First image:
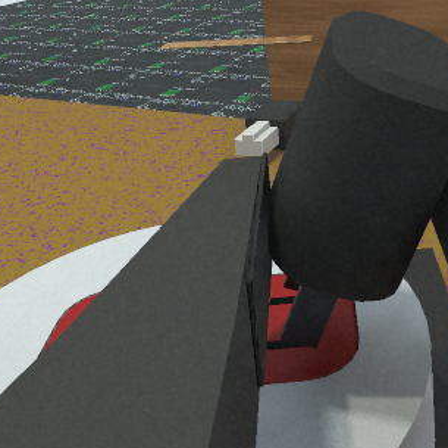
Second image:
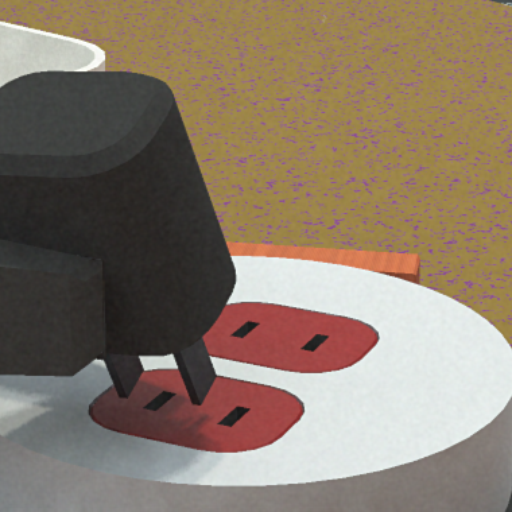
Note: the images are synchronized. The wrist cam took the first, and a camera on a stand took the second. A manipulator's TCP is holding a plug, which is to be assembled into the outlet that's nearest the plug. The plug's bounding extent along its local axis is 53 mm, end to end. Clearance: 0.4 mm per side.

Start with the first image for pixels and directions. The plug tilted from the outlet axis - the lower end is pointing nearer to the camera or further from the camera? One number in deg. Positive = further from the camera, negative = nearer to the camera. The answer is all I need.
9

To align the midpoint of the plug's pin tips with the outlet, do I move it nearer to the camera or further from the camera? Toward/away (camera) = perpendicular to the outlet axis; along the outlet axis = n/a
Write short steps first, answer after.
The first image: lower end at (298, 315), outlet at (287, 321)
The second image: lower end at (168, 388), outlet at (196, 408)
Let g be the gap along the axis, d the offset away from the first image's camera, and s the offset to the right in the first image
s ≈ 2.0 mm
In the first image it looks 0.7 mm out along the axis: 0.82 g + 0.57 d - 0.01 s = 0.7
In the second image it looks -4.3 mm across the axis (right is positive): 0.93 d - 0.38 s = -4.3
Solving: g = 3.5 mm, d = -3.8 mm
Answer: further

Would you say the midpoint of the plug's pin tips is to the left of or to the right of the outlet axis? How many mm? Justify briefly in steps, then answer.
Lower end at (298, 315), outlet at (287, 321)
Gap along the axis ≈ 3.5 mm
Pushed straight in, it lands at (300, 332)
Its miss has a component of 11.3 px to the right
Scale that way ≈ 5.56 px/mm
Offset = 11.3 / 5.56 = 2.0 mm
Answer: right, 2.0 mm
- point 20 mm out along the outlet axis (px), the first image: (278, 220)
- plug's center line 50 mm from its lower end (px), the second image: (66, 130)
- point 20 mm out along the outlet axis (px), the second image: (196, 286)
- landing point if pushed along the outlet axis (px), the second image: (168, 409)
